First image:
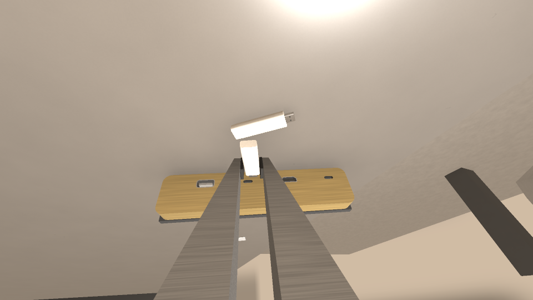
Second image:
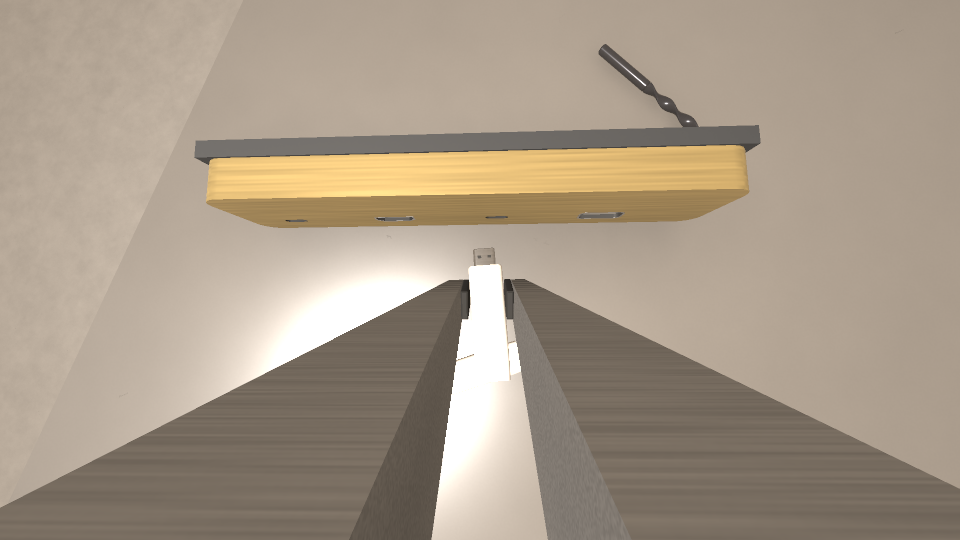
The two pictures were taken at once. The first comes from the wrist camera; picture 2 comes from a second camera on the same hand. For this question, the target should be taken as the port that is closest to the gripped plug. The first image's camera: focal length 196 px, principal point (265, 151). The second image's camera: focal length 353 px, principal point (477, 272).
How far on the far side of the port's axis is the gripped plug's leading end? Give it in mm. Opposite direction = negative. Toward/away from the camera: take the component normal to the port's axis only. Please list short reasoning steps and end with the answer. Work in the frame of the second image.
The second image: tip at (483, 248), port at (496, 217)
The first image: tip at (253, 176), port at (247, 181)
Let g be the gap along the axis, d the offset away from the second image's camera, and s the offset to the right in the second image
s ≈ -5.2 mm
In the second image it looks 11.9 mm out along the axis: 0.96 g + 0.27 d + 0.01 s = 11.9
In the first image it looks 4.4 mm out along the axis: 0.51 g + 0.86 d + 0.03 s = 4.4
Solving: g = 13.2 mm, d = -2.5 mm
Final answer: -2.5

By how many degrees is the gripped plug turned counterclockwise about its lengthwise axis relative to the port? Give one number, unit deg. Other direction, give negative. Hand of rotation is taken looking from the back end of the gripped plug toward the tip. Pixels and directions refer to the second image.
-1

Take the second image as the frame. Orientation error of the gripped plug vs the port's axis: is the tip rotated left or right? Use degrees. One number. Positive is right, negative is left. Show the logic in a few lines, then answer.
Tip at (483, 248)
30 mm back along its center line: (489, 327)
If it were straight, that would be at (484, 327)
The difference has a component of 5.3 px right
At about 2.7 px/mm, that's 5.3 / 2.7 = 2.0 mm
Its back end leans asin(2.0 / 30) = 4° that way, so its tip points left
Final answer: -4

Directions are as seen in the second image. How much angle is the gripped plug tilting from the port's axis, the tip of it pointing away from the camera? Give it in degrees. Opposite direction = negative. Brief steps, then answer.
If it were straight, the gripped plug would be seen about 80° from end-on
It's seen about 75° from end-on
Its back end leans 80 - 75 = 5° closer to the camera, so its tip points farther from the camera
Final answer: 5

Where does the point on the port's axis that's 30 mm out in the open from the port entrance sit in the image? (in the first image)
(246, 163)

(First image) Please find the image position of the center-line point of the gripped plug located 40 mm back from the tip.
(249, 150)

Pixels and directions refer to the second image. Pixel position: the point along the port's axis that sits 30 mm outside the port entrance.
(497, 293)

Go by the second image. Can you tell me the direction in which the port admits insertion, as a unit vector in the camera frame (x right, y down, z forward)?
[-0.01, -0.99, 0.12]

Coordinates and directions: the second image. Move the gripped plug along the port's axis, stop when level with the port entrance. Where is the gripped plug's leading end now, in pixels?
(483, 215)

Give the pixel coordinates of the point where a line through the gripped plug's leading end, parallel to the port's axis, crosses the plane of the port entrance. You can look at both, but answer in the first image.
(253, 183)

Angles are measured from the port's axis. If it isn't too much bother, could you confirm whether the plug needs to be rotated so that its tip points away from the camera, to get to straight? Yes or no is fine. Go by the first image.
No

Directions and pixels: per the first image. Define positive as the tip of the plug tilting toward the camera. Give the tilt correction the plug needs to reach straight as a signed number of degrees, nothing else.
4
